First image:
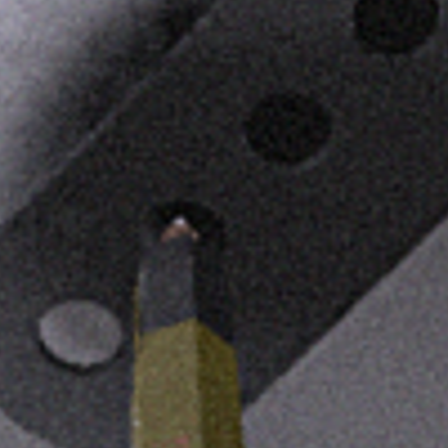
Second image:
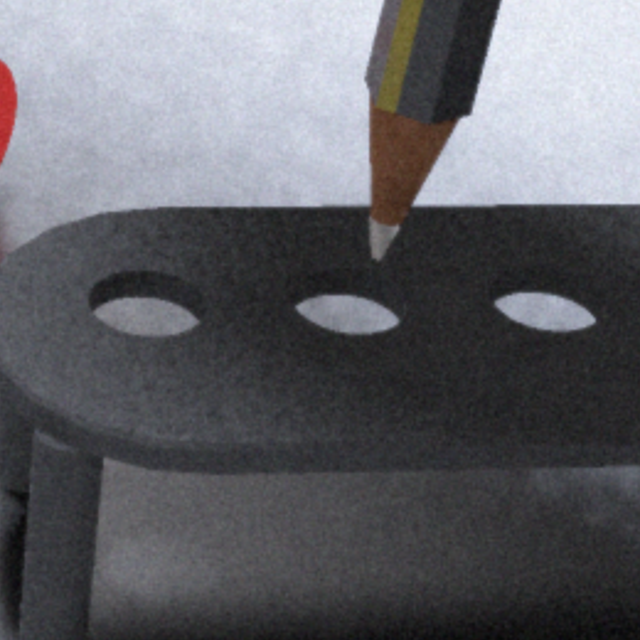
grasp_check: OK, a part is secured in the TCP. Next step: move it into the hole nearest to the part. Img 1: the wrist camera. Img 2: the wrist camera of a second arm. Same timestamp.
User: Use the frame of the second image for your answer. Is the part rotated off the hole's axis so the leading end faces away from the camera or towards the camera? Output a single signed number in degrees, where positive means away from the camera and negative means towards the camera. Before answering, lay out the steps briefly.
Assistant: If it were straight, the part would be seen about 58° from end-on
It's seen about 61° from end-on
Its back end leans 61 - 58 = 3° away from the camera, so its leading end points towards the camera
Final answer: -3
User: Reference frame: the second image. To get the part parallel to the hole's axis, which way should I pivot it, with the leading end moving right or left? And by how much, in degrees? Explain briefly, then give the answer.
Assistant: Leading end at (376, 256)
10 mm back along its center line: (407, 137)
If it were straight, that would be at (394, 139)
The difference has a component of 12.7 px right
At about 14.04 px/mm, that's 12.7 / 14.04 = 0.9 mm
Its back end leans asin(0.9 / 10) = 5° that way, so its leading end points left
Final answer: 5 degrees right
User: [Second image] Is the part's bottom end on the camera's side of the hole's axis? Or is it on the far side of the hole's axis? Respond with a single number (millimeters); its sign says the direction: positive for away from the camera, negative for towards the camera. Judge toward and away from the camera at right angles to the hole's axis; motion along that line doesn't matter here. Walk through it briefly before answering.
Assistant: The second image: leading end at (376, 256), hole at (349, 300)
The first image: leading end at (179, 224), hole at (182, 240)
Let g be the gap along the axis, d the offset away from the second image's camera, and s the offset to the right in the second image
s ≈ 1.5 mm
In the second image it looks 3.5 mm out along the axis: 0.84 g + 0.55 d = 3.5
In the first image it looks -1.5 mm out along the axis: 0.43 g - 0.72 d - 0.54 s = -1.5
Solving: g = 2.5 mm, d = 2.5 mm
Final answer: 2.5
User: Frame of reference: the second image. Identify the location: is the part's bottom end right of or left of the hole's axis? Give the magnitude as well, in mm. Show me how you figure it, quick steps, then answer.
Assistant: Leading end at (376, 256), hole at (349, 300)
Gap along the axis ≈ 2.5 mm
Pushed straight in, it lands at (372, 284)
Its miss has a component of 20.3 px right
Scale that way ≈ 13.64 px/mm
Offset = 20.3 / 13.64 = 1.5 mm
Final answer: 1.5 mm right
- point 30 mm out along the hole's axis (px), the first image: (170, 395)
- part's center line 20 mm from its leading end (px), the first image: (182, 301)
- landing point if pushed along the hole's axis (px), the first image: (180, 213)
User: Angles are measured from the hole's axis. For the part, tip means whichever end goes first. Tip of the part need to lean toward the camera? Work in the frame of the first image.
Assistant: Yes
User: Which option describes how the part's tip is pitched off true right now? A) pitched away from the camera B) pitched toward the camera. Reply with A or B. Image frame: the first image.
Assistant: A
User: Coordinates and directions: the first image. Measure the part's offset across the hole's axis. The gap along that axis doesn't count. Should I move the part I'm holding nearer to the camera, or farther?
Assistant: I should move it farther.
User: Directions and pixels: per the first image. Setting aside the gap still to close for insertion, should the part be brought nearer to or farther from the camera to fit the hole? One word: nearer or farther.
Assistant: farther
